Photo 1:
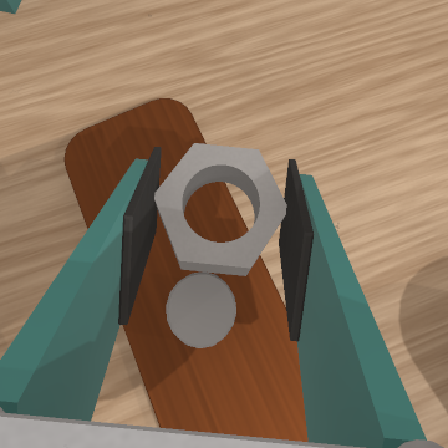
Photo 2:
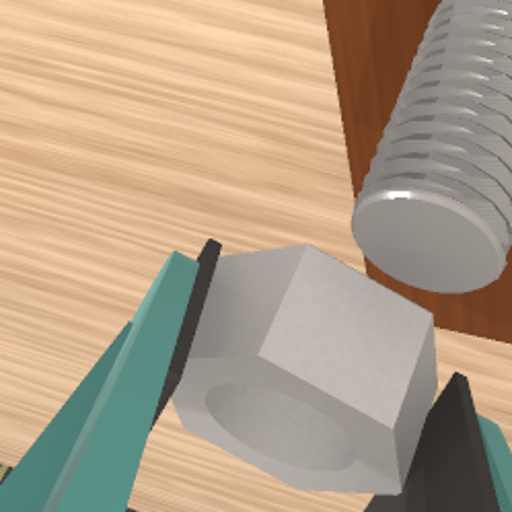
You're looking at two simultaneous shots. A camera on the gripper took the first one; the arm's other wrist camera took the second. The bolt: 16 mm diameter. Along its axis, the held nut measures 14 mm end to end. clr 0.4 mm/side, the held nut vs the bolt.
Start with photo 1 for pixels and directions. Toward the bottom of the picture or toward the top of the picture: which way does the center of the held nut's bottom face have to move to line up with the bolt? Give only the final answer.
Down

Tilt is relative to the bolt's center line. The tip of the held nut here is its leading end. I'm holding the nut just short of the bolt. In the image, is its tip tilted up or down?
Down

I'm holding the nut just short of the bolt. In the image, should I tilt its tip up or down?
Up
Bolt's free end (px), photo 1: [201, 308]
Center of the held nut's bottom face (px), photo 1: [219, 216]
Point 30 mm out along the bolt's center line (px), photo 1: [199, 302]
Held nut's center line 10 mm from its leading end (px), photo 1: [220, 206]
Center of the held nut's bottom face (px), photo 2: [324, 320]
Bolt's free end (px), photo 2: [424, 247]
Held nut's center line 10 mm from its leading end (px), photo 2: [292, 398]
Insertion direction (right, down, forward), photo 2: [0.33, -0.71, 0.62]
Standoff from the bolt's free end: 0.6 mm
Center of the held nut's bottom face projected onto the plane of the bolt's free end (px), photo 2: [326, 316]
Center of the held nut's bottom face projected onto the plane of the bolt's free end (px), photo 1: [219, 216]
